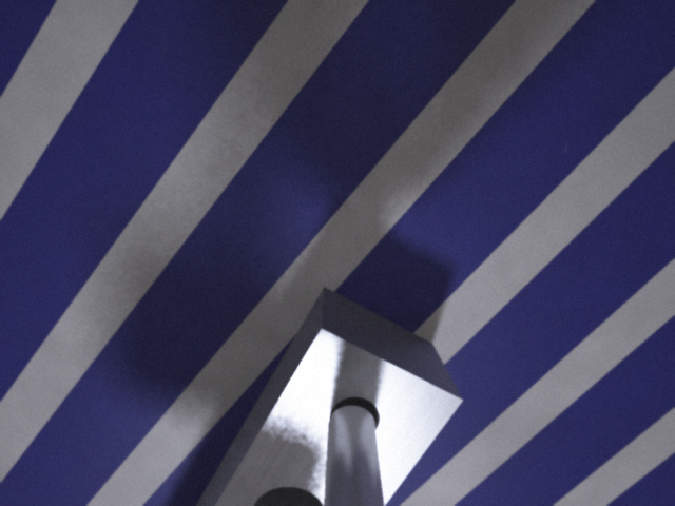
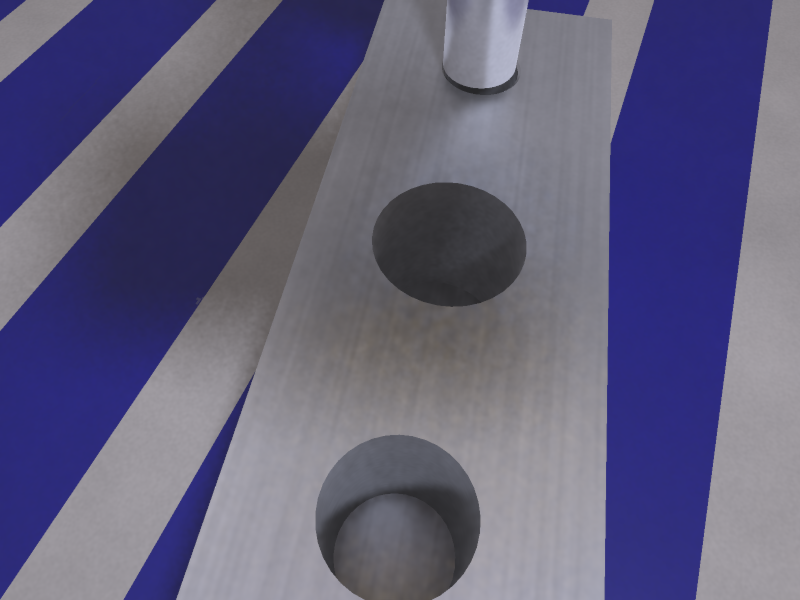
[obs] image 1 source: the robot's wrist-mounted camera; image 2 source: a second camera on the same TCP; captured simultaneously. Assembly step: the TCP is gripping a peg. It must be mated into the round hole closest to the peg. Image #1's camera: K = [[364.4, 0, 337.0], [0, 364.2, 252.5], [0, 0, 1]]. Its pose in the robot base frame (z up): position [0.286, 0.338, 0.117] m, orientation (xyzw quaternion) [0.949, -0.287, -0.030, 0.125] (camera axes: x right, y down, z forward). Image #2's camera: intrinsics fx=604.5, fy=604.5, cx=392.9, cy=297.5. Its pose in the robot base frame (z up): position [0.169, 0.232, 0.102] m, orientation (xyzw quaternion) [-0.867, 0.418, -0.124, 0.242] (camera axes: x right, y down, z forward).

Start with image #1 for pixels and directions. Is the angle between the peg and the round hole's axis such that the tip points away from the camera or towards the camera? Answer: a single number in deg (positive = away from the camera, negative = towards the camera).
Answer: 0

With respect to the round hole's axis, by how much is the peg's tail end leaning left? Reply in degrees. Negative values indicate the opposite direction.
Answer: 2

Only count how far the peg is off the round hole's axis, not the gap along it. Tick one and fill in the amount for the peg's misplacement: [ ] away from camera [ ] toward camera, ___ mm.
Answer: Away from camera, 0.6 mm

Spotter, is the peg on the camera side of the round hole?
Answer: No
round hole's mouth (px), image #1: (354, 419)
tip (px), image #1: (351, 425)
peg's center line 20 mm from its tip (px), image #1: (353, 490)
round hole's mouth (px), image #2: (481, 68)
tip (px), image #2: (479, 63)
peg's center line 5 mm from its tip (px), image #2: (482, 38)
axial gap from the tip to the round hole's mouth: 1.7 mm
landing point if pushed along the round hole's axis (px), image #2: (478, 71)
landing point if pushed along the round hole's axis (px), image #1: (351, 421)
